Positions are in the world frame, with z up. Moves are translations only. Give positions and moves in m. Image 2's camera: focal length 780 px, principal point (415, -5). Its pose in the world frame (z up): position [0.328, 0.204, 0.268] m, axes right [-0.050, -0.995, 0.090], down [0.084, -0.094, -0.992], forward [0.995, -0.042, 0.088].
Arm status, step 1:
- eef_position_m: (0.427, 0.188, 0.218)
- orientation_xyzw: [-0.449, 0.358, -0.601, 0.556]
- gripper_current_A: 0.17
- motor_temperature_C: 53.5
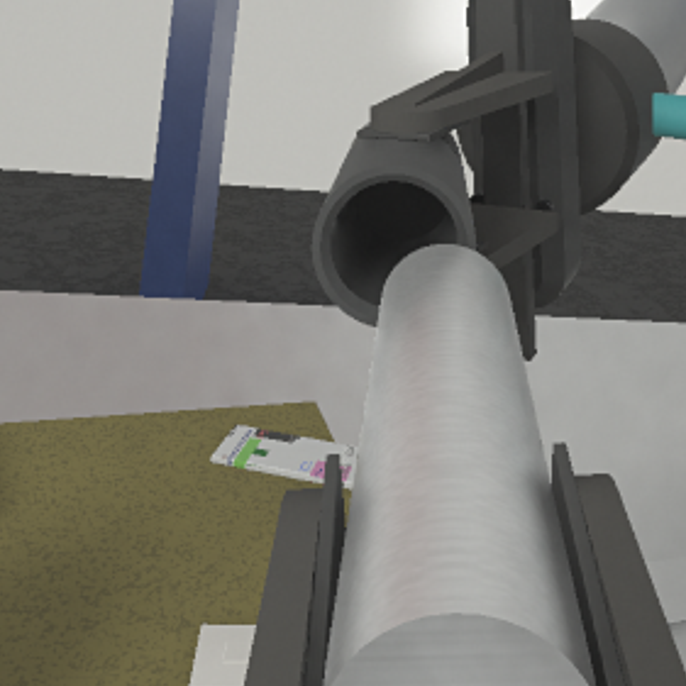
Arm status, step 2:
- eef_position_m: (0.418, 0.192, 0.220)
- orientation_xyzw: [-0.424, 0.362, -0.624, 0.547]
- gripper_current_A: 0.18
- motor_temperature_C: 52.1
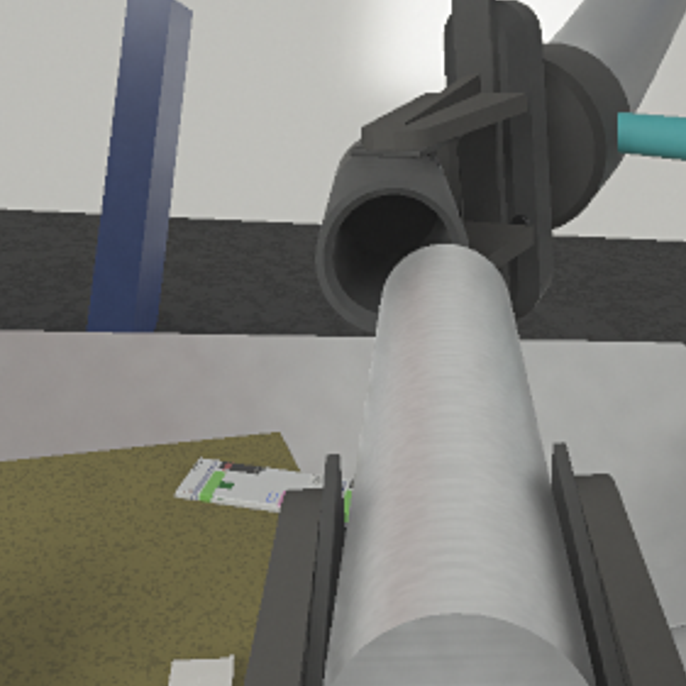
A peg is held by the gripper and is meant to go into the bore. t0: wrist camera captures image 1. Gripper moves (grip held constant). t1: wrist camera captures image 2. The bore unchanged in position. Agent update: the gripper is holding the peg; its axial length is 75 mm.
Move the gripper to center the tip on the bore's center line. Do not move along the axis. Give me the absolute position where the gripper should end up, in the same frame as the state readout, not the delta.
(0.418, 0.201, 0.224)
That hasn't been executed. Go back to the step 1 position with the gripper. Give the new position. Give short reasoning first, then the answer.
Now at (0.418, 0.192, 0.220)
Move by (0.009, -0.004, -0.002)
x: 0.418 + 0.009 = 0.427
y: 0.192 - 0.004 = 0.188
z: 0.220 - 0.002 = 0.218
Answer: (0.427, 0.188, 0.218)
